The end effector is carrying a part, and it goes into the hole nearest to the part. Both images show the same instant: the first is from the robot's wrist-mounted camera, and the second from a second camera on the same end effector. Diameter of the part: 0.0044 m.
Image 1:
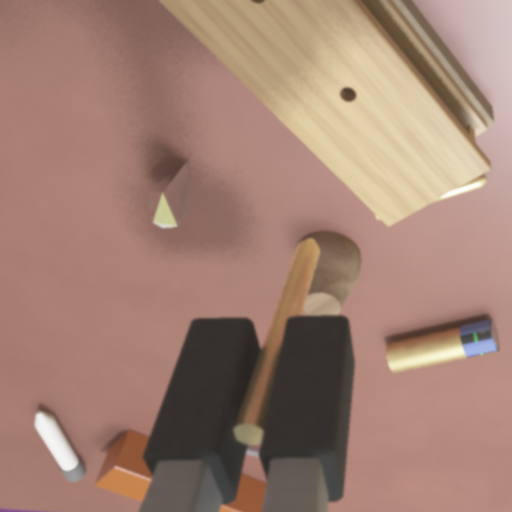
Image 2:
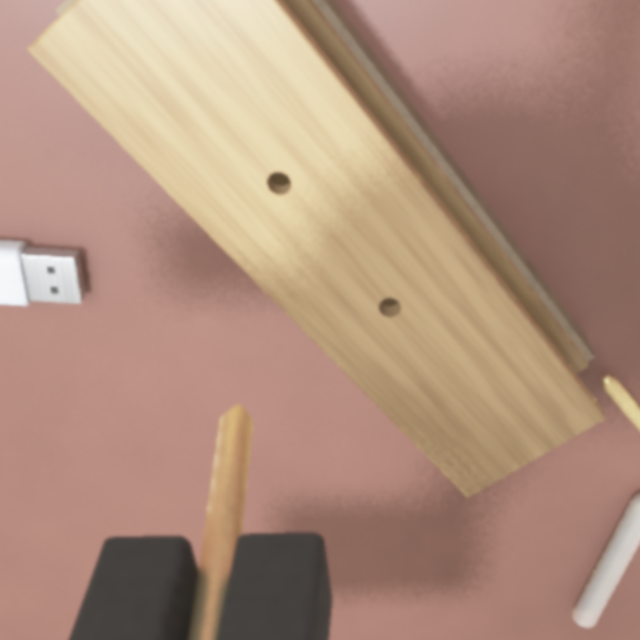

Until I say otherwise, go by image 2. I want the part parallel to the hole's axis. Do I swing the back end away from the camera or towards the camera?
Towards
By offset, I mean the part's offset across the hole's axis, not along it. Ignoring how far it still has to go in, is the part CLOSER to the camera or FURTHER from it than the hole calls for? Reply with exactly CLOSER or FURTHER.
FURTHER
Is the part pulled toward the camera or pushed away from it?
pushed
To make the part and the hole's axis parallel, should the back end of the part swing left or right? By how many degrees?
Left, 3°
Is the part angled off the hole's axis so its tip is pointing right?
No
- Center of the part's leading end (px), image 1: (310, 242)
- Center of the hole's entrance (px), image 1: (348, 94)
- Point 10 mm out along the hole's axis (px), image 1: (343, 114)
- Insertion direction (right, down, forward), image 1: [0.03, -0.67, 0.74]
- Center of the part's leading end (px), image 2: (238, 409)
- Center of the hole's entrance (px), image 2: (279, 183)
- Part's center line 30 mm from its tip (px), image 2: (215, 595)
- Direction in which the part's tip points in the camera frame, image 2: [-0.06, -0.69, 0.72]
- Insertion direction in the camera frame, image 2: [-0.04, -0.61, 0.79]
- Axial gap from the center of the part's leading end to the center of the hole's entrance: 65 mm
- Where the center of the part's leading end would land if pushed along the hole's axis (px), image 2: (280, 209)
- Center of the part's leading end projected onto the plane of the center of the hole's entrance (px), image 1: (347, 77)
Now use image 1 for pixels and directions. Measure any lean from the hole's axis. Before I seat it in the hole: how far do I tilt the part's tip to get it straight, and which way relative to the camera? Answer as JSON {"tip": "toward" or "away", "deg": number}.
{"tip": "toward", "deg": 6}
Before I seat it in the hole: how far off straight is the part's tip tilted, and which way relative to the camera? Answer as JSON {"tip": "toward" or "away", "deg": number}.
{"tip": "away", "deg": 6}
